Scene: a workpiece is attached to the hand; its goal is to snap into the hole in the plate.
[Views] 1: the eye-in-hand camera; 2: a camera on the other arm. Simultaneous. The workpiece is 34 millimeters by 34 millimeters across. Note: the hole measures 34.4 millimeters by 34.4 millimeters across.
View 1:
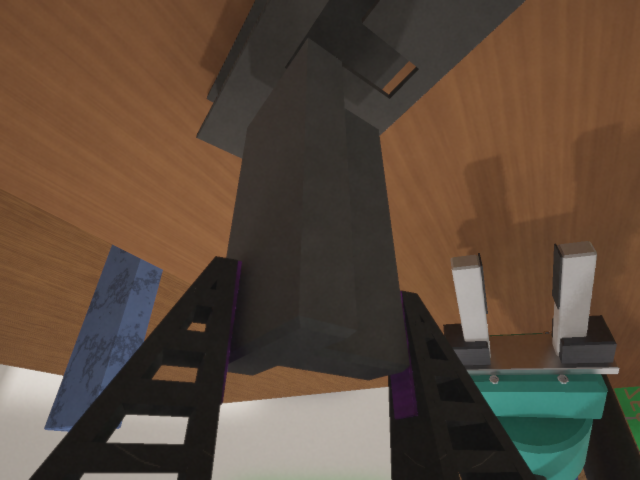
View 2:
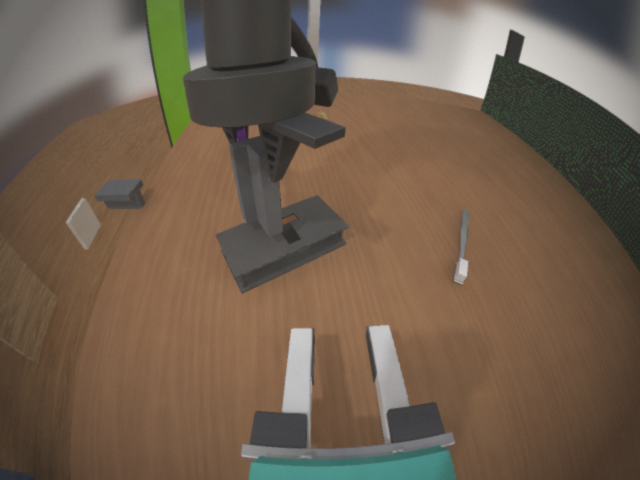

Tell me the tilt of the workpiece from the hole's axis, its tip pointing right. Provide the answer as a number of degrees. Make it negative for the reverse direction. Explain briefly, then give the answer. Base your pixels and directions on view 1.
Tip at (323, 114)
50 mm back along its center line: (324, 256)
If it were straight, that would be at (324, 256)
The difference has a component of 0.0 px left
At about 4.34 px/mm, that's 0.0 / 4.34 = 0.0 mm
Its back end leans asin(0.0 / 50) = 0° that way
So: 0
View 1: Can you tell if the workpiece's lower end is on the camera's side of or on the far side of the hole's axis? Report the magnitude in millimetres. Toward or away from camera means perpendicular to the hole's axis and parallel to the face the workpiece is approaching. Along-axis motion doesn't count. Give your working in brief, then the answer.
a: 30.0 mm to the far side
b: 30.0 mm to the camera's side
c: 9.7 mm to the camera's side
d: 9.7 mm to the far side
View 1: tip at (323, 114), hole at (363, 54)
View 2: tip at (267, 223), hole at (286, 229)
Let g be the gap along the axis, d the offset away from view 1's camera, and s the offset to the right in view 1
s ≈ -13.1 mm
In view 1 it looks 13.9 mm out along the axis: 0.51 g + 0.86 d + 0.09 s = 13.9
In view 2 it looks 6.9 mm out along the axis: 0.71 g - 0.64 d - 0.29 s = 6.9
Solving: g = 13.1 mm, d = 9.7 mm
So: d
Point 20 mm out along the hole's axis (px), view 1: (368, 96)
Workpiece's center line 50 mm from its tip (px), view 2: (261, 174)
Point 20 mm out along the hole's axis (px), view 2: (285, 213)
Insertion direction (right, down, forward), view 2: [-0.04, 0.68, 0.73]
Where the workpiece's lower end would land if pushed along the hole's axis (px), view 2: (269, 233)
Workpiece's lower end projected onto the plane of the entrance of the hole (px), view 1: (323, 87)
